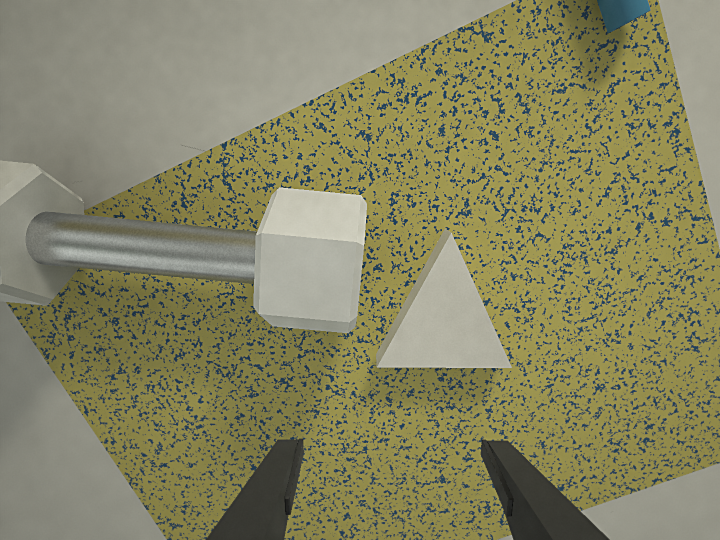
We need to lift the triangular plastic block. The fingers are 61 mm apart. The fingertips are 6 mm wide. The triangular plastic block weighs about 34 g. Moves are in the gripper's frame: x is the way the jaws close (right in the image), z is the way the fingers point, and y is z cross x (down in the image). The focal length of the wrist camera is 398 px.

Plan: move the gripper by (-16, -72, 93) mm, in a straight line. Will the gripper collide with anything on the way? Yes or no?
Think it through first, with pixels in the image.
Path of the gripper's tip: (392, 446) to (351, 212)
Height above the table: 85 mm to -8 mm
After 48 mm, a finger hits the dumbbell at (297, 321).
Answer: Yes

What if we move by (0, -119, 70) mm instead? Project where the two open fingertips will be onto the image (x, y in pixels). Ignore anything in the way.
(317, 110) and (454, 110)

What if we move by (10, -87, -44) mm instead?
(309, 198) and (637, 197)
